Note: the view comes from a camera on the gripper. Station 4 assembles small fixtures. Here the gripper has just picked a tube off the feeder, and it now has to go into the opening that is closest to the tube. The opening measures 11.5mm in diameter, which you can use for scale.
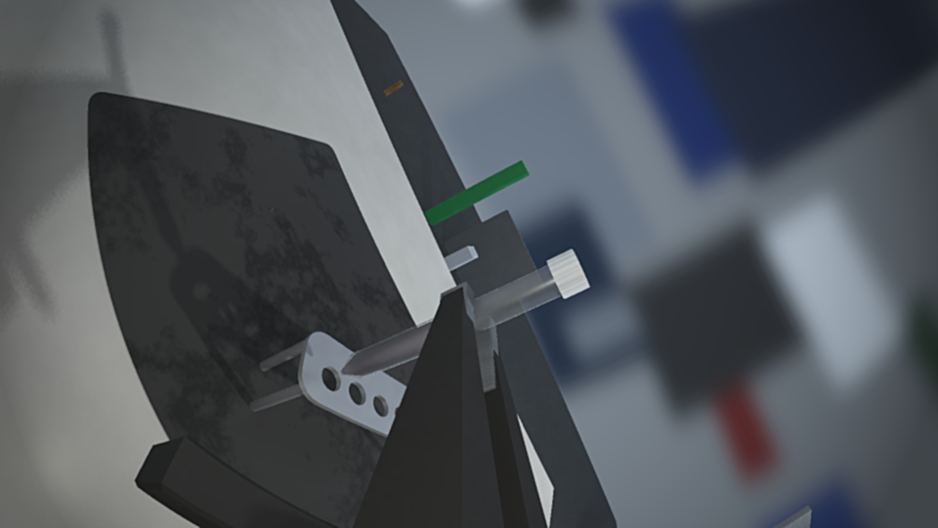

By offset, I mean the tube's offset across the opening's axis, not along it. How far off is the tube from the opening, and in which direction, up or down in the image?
1 mm up
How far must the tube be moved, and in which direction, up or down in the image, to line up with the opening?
1 mm down
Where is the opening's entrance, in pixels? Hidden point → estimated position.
(331, 378)
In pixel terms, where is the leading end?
(341, 372)
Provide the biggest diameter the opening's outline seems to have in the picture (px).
27 px
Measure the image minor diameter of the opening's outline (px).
17 px
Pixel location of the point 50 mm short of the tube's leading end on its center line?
(442, 330)
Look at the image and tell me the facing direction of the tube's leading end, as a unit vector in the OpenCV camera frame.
[-0.87, 0.43, 0.25]
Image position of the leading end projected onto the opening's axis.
(345, 373)
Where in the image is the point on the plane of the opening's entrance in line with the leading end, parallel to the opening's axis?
(328, 377)
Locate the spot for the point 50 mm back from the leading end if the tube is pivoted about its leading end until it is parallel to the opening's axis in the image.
(442, 330)
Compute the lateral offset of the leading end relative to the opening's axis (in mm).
2 mm
